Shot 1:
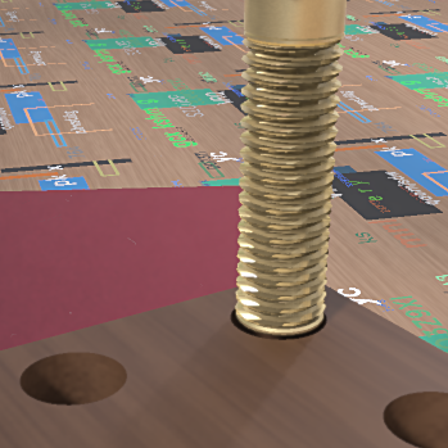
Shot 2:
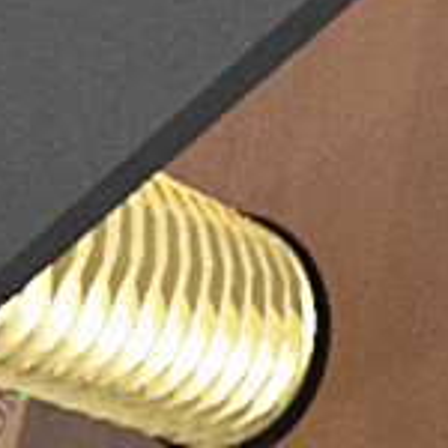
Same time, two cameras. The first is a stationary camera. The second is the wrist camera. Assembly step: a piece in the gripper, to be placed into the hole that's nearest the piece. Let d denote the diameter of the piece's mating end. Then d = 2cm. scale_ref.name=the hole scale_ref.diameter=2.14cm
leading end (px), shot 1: [279, 316]
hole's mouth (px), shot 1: [278, 317]
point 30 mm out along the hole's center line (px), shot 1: [284, 188]
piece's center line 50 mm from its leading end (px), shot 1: [290, 92]
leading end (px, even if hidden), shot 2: [221, 332]
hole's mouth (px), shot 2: [223, 334]
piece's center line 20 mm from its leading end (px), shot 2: [87, 275]
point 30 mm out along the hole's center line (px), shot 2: [13, 248]
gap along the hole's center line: 0.2 mm
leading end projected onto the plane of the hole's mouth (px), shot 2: [222, 332]
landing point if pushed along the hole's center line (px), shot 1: [279, 317]
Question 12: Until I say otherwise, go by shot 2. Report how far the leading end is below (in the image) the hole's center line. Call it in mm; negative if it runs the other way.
-0.1
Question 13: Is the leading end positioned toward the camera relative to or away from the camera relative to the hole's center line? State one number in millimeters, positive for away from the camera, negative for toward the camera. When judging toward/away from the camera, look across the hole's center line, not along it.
0.2
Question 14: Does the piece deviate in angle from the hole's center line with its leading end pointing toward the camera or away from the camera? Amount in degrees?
0°
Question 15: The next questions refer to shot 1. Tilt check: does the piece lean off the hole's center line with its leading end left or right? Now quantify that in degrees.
0°
